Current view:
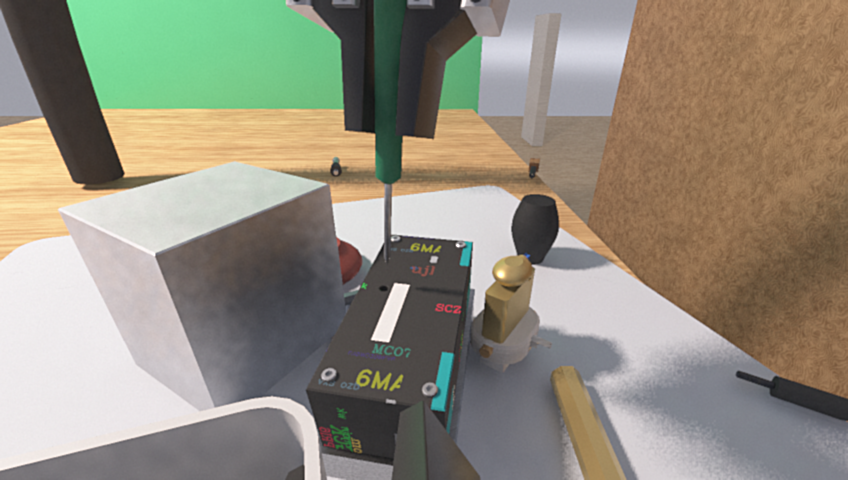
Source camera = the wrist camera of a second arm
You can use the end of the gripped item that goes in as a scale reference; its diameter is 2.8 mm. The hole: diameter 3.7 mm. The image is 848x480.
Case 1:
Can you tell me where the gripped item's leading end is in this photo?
[387, 263]
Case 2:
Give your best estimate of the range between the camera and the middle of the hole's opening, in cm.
15.9 cm
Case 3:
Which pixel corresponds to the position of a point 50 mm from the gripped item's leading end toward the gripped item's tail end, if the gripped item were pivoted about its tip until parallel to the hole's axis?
[376, 140]
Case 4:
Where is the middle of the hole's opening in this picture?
[384, 288]
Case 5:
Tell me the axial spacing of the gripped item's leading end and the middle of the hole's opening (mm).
10.9 mm
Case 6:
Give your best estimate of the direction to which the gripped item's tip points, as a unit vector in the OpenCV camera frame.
[-0.09, 0.82, 0.57]
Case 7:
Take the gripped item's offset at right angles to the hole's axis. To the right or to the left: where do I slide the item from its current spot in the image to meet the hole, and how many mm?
To the left, 2.2 mm
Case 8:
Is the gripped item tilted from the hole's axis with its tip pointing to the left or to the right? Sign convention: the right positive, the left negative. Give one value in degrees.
-5
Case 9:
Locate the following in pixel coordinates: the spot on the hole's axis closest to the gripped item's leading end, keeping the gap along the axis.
[381, 266]
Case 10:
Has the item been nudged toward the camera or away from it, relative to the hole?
Away from it
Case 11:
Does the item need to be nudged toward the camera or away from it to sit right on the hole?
Toward it
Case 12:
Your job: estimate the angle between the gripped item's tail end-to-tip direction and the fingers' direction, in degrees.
20°
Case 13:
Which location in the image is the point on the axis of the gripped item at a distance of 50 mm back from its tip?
[388, 142]
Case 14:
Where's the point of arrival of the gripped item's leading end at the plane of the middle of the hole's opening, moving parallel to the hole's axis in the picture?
[389, 285]
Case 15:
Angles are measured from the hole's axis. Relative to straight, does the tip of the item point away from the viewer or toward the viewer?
away
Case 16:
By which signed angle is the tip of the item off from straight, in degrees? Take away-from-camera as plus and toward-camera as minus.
+2°
